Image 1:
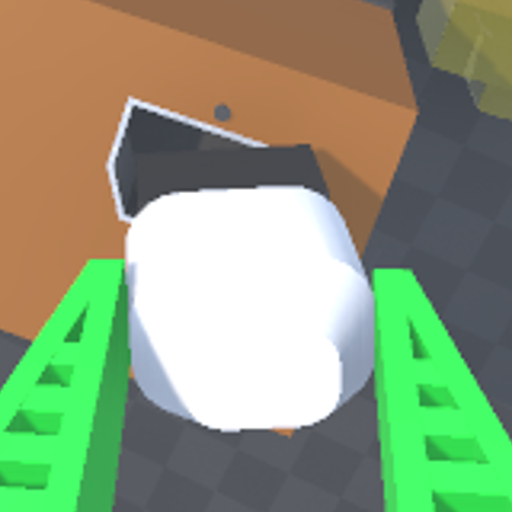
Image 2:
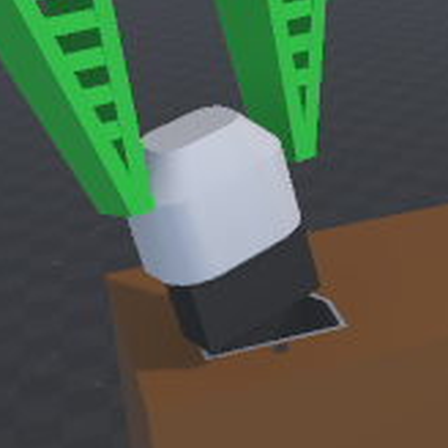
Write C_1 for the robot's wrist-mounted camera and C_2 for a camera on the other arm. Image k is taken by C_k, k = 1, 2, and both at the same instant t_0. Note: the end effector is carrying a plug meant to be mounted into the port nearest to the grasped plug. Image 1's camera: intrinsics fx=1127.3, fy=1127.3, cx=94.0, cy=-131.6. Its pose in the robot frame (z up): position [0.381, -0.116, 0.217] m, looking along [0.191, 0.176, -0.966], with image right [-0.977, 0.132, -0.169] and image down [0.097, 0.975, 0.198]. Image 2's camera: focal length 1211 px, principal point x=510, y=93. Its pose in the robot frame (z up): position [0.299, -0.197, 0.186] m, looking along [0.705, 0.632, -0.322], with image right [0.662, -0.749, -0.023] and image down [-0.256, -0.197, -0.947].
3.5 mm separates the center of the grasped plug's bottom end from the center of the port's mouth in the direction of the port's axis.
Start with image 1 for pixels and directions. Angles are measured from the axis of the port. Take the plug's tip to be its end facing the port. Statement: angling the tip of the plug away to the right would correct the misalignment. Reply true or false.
true
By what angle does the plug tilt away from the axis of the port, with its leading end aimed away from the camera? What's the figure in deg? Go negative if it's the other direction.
-1
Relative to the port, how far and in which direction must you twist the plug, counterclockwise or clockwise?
Twist it 20° clockwise.
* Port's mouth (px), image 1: x=197, y=184
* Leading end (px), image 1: x=224, y=202
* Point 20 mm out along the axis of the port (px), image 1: x=181, y=275
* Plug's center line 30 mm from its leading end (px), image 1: x=260, y=373
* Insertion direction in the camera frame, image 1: [0.17, -0.20, 0.97]
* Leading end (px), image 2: x=243, y=307
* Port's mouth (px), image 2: x=265, y=320
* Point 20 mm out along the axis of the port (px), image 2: x=254, y=203
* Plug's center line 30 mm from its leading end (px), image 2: x=191, y=134
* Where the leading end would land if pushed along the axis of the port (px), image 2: x=245, y=327
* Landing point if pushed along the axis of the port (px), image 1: x=226, y=187
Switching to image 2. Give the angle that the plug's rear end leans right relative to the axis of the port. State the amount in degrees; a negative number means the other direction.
-9
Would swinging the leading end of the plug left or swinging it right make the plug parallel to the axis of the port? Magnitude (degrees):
Left, 9 degrees
